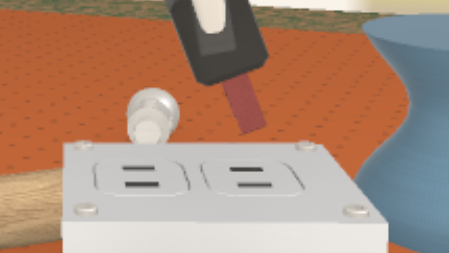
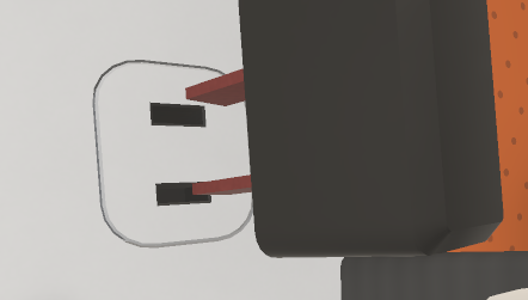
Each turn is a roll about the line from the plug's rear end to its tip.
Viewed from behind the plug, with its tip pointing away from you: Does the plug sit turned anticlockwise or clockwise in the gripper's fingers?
anticlockwise

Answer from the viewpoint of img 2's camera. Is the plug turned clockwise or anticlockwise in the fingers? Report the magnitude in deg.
5° anticlockwise

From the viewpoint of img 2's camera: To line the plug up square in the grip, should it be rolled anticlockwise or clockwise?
clockwise

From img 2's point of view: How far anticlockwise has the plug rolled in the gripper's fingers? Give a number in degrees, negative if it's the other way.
5
